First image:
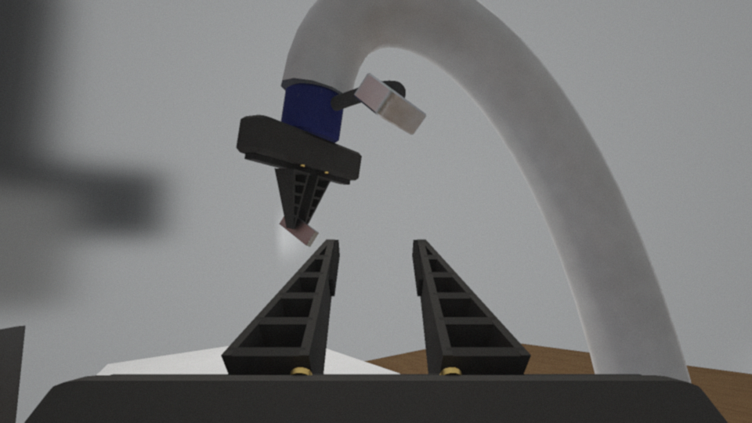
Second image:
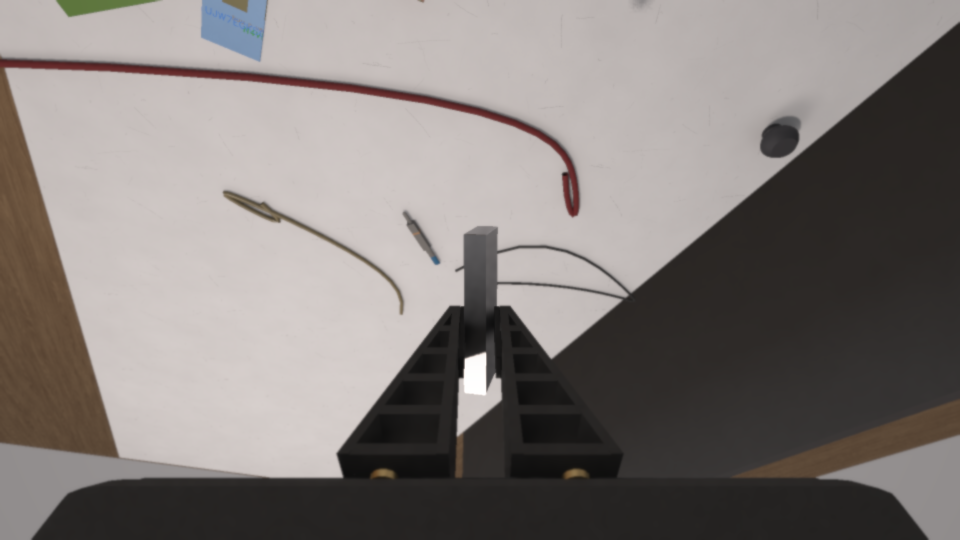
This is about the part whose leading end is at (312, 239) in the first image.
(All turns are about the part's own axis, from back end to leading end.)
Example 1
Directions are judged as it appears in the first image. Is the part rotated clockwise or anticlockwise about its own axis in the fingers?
Clockwise

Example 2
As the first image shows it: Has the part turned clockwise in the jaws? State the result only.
Yes

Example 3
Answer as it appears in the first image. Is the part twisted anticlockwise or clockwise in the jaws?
Clockwise

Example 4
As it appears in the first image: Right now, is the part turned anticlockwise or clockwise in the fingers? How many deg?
Clockwise, 13°
